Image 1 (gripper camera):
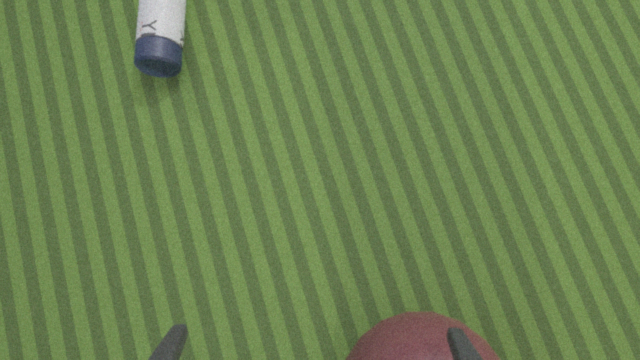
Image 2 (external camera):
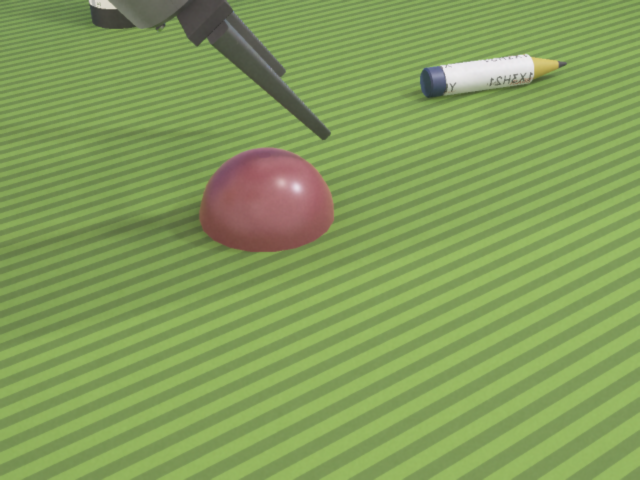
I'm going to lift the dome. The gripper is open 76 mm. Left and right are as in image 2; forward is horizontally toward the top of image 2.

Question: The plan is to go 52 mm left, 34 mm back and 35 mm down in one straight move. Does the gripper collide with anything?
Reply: Yes
